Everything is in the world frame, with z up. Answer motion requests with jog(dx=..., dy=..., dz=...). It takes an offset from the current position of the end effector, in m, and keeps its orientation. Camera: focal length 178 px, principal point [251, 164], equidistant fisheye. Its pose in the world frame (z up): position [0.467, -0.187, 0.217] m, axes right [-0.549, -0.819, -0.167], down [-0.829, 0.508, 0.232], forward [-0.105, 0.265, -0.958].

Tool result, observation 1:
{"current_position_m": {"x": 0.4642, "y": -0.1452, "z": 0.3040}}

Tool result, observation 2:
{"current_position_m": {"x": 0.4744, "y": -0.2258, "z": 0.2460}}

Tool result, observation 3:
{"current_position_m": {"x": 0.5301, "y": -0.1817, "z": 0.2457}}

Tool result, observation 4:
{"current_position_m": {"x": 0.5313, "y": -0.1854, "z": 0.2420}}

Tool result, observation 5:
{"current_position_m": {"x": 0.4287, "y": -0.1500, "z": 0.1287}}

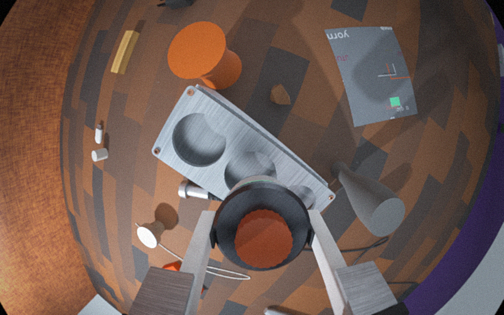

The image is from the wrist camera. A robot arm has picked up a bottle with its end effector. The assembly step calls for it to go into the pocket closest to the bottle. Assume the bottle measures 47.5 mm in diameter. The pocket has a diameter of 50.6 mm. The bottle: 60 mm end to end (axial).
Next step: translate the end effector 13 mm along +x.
jog(dx=0.0130, dy=0.0000, dz=0.0000)

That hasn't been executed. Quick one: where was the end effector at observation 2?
{"x": 0.4744, "y": -0.2258, "z": 0.2460}
